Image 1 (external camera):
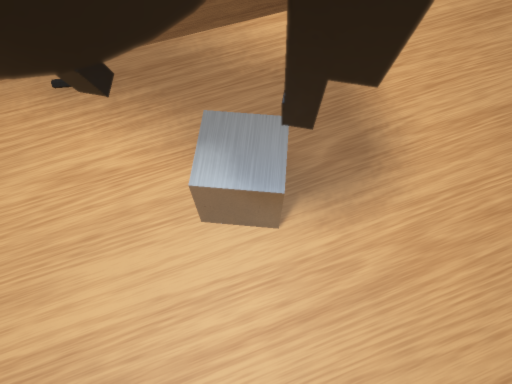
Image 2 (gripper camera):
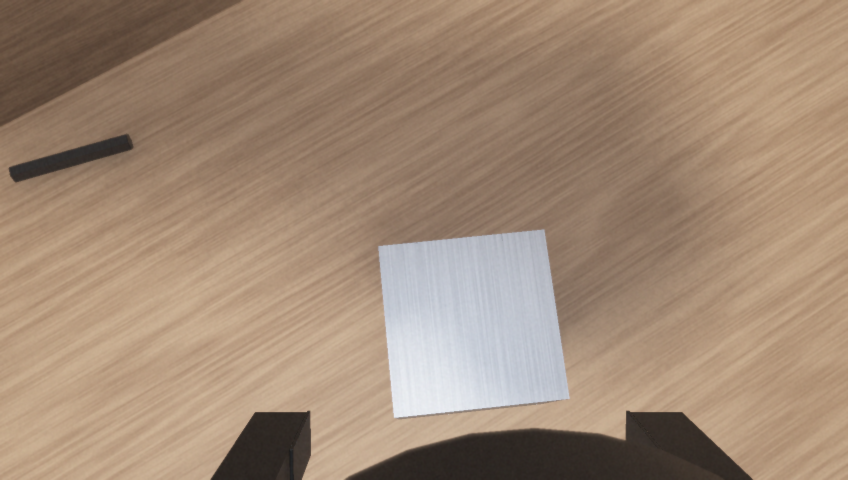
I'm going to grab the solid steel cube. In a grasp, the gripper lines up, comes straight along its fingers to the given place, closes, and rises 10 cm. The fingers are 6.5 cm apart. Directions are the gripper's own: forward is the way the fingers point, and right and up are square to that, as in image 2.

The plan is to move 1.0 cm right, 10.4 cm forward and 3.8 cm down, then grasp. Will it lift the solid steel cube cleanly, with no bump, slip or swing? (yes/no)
no
